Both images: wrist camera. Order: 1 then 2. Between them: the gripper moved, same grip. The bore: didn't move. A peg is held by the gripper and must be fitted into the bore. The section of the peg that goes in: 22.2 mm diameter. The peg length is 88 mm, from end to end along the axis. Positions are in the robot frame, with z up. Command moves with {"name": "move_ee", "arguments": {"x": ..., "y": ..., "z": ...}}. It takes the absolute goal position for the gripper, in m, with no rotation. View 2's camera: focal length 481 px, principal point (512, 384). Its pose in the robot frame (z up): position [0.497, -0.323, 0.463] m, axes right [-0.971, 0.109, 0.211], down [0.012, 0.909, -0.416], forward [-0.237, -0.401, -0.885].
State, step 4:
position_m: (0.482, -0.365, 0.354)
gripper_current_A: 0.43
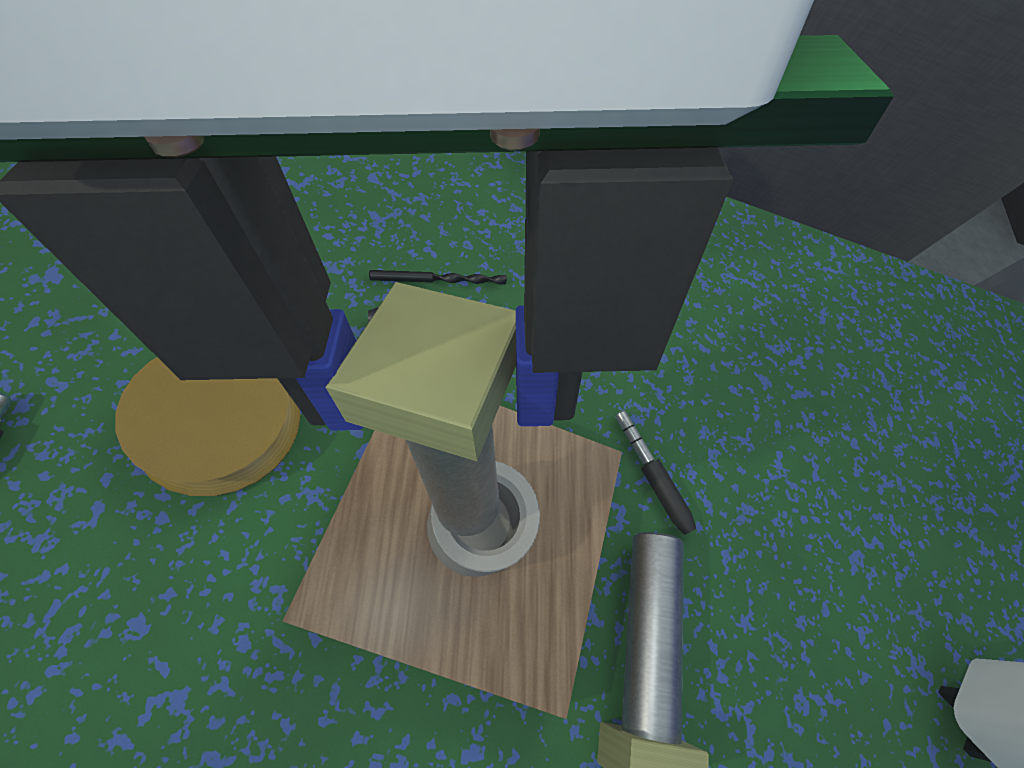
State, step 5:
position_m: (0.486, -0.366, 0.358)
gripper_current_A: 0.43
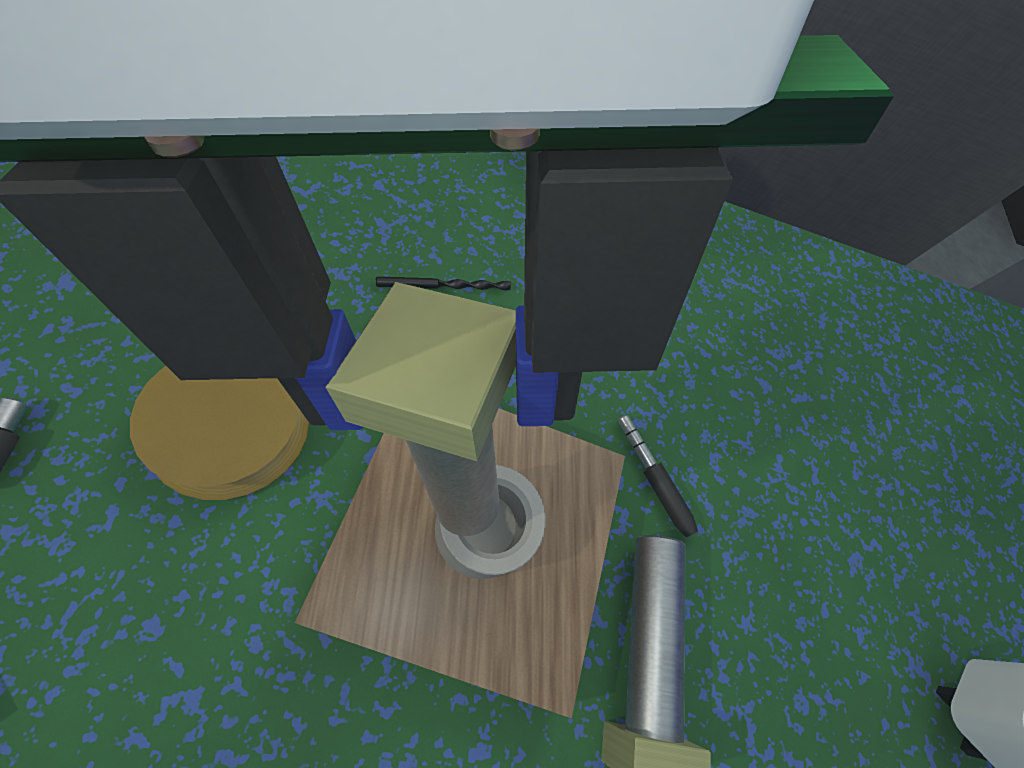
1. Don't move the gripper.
{"name": "move_ee", "arguments": {"x": 0.486, "y": -0.366, "z": 0.358}}
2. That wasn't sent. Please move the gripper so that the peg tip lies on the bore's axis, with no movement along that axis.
{"name": "move_ee", "arguments": {"x": 0.476, "y": -0.362, "z": 0.358}}
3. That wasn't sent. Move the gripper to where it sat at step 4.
{"name": "move_ee", "arguments": {"x": 0.482, "y": -0.365, "z": 0.354}}
